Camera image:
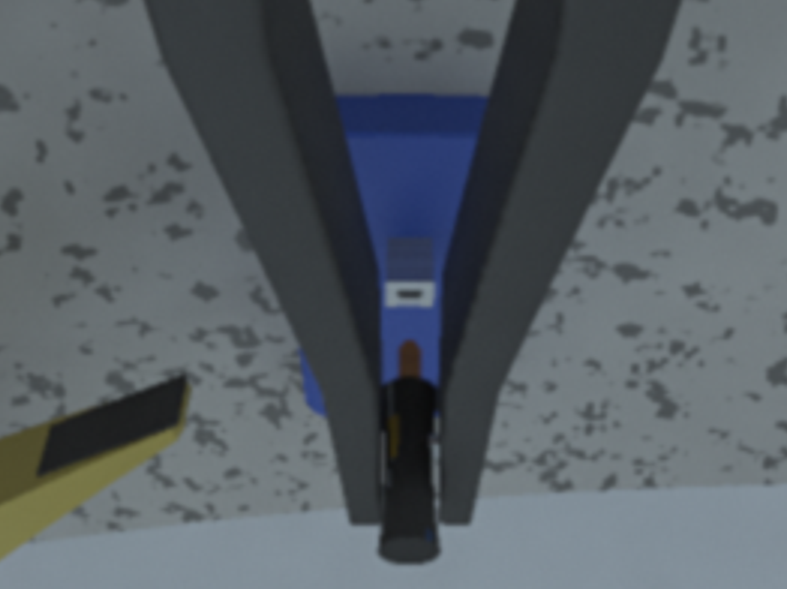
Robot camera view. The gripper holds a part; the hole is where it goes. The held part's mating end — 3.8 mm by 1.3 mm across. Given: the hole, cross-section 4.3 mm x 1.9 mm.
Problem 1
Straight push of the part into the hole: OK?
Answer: Yes. It's lined up and straight, so push it straight in.
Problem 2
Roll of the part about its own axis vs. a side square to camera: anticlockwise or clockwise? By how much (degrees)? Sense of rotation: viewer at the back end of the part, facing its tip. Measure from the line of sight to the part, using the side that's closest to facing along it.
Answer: Hard to tell from this view: probably between 17 deg clockwise and 27 deg anticlockwise. A closer look or another angle would help.
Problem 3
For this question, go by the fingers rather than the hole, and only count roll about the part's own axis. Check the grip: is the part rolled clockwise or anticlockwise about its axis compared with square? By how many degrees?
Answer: Can't tell exactly from this view: probably between 22 deg clockwise and 22 deg anticlockwise. I'd look again from closer, or from another side.
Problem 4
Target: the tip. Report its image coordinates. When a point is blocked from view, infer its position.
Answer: (409, 341)
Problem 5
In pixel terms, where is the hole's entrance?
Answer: (409, 294)
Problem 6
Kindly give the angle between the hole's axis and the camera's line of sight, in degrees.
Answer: 43
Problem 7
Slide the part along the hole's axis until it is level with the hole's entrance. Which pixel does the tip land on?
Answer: (409, 294)
